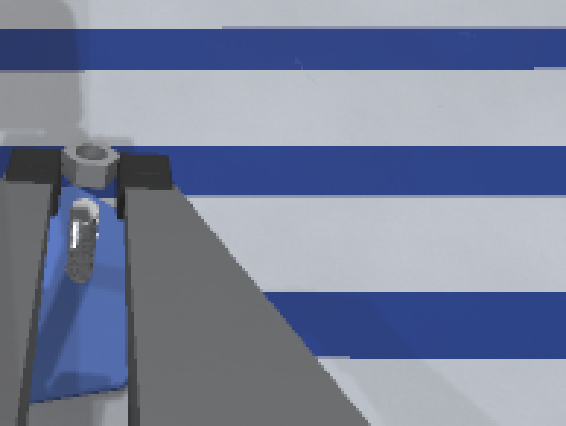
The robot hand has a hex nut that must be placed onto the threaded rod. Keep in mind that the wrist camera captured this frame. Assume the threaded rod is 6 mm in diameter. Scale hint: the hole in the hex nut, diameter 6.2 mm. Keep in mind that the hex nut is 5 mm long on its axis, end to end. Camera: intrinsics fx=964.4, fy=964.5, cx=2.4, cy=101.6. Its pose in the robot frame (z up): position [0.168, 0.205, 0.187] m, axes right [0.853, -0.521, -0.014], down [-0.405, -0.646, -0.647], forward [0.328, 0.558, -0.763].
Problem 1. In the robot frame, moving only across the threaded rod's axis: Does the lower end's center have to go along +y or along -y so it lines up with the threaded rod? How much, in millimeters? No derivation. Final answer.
-y, 2.1 mm
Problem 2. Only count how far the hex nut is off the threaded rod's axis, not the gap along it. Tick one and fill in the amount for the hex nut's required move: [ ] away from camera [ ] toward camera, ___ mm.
Toward camera, 2.6 mm
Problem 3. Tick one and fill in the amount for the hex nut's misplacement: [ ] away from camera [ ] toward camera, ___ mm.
Away from camera, 2.6 mm
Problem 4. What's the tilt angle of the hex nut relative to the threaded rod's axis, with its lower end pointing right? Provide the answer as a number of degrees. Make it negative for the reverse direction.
-3
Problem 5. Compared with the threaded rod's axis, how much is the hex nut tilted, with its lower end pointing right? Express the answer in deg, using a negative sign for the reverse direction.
-3
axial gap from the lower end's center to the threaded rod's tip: 8.2 mm
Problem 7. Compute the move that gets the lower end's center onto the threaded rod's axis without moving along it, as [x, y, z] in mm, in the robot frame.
[-1.6, -2.1, 0.0]
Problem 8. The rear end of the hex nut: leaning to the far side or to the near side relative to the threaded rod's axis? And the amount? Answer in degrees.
far side, 24°
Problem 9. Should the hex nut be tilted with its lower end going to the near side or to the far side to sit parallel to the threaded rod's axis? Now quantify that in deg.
far side, 24°
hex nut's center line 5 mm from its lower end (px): (91, 152)
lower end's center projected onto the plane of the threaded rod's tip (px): (85, 199)
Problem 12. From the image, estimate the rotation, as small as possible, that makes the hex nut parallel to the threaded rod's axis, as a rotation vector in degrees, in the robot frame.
[16, -17, 0]
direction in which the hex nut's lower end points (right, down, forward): [-0.09, 0.89, 0.45]
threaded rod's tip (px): (84, 210)
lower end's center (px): (87, 175)
